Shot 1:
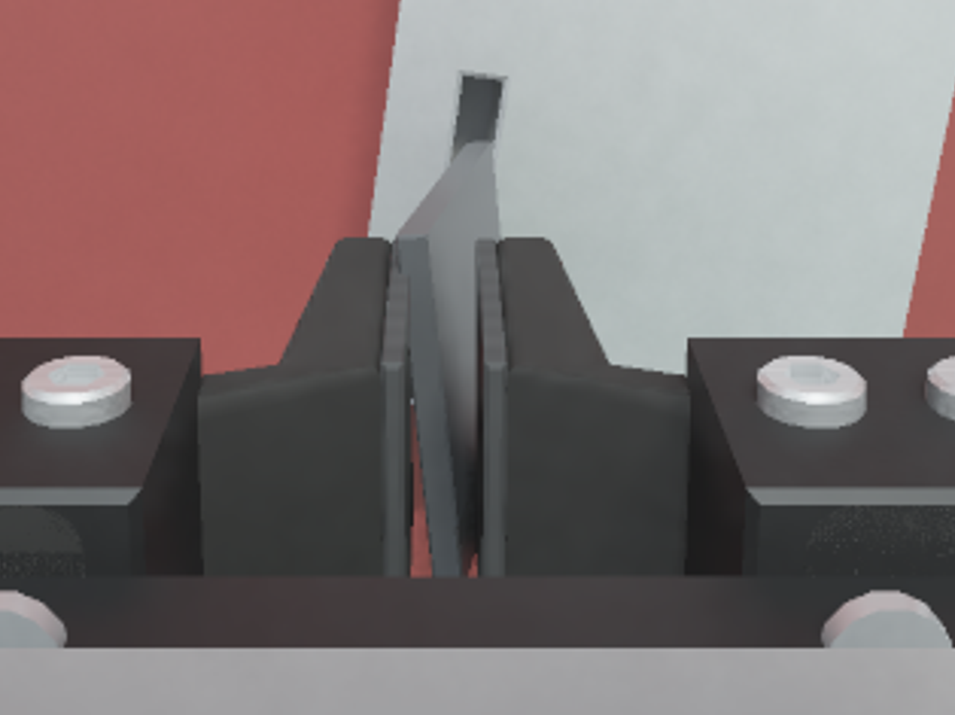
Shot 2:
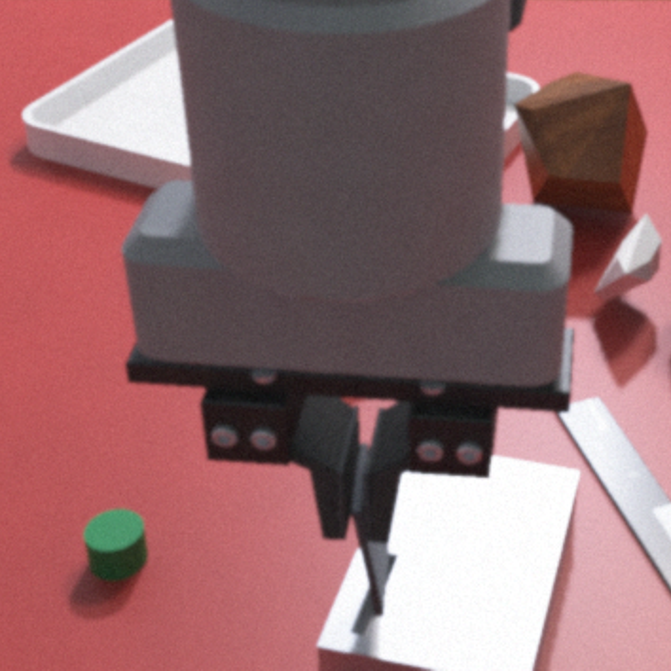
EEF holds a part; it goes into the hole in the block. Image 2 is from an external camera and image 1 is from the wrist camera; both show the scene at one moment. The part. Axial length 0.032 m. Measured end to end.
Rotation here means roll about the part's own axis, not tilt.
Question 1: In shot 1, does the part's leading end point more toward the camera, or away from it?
Away
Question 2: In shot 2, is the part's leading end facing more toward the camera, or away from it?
Away
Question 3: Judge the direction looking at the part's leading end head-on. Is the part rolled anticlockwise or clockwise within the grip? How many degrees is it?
6 degrees clockwise
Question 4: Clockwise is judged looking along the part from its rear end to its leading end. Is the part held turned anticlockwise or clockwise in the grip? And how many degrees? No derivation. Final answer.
6 degrees anticlockwise
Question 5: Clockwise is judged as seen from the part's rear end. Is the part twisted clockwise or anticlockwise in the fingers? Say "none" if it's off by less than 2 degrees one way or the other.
Anticlockwise
